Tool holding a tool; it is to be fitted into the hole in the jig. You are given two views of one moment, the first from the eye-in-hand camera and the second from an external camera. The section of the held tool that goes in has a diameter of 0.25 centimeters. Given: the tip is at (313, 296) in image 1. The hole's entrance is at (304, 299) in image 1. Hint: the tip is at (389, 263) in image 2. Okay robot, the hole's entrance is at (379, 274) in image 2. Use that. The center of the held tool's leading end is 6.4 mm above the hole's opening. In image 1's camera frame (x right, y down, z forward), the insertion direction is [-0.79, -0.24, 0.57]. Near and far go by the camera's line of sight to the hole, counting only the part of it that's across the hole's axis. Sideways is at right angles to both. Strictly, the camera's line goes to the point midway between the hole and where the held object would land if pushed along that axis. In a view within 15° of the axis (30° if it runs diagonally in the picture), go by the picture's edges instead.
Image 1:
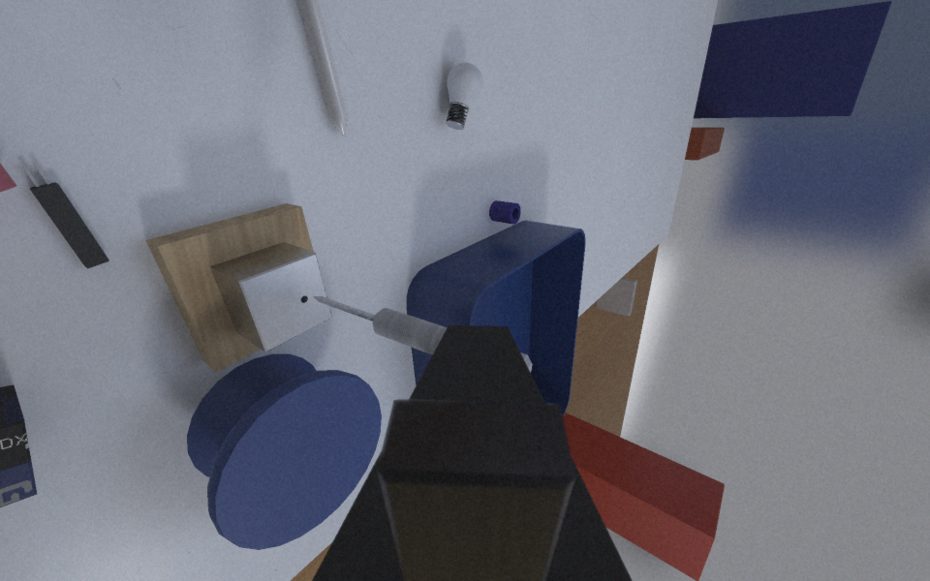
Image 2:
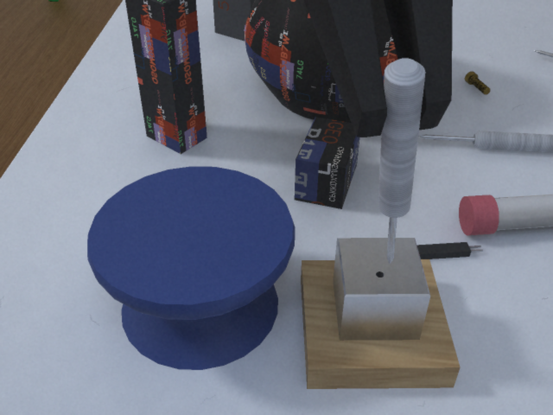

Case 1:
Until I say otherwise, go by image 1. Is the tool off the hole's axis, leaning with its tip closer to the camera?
Yes
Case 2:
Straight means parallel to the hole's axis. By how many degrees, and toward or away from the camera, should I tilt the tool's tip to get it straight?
12 degrees, away from the camera.
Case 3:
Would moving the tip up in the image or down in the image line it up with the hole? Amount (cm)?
Down, 0.2 cm
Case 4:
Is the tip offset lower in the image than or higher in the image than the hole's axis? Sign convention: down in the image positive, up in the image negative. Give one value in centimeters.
-0.2
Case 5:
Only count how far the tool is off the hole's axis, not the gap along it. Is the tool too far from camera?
No
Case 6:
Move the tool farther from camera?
Yes
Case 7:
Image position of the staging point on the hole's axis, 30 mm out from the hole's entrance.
(351, 321)
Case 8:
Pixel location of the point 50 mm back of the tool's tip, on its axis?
(425, 336)
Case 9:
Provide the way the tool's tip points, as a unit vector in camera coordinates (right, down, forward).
[-0.89, -0.25, 0.38]
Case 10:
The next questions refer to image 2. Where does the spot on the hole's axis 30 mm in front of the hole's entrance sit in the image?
(390, 210)
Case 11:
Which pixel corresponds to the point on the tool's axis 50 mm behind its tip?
(397, 166)
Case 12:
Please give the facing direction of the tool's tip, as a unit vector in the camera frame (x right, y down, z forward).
[0.10, 0.62, 0.78]
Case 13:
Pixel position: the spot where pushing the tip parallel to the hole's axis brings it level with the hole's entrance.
(387, 276)
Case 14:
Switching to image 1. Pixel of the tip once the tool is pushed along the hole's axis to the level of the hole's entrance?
(304, 292)
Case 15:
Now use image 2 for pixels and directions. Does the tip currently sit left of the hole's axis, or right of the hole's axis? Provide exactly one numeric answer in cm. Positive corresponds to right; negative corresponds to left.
0.3
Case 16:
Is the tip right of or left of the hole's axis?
Right
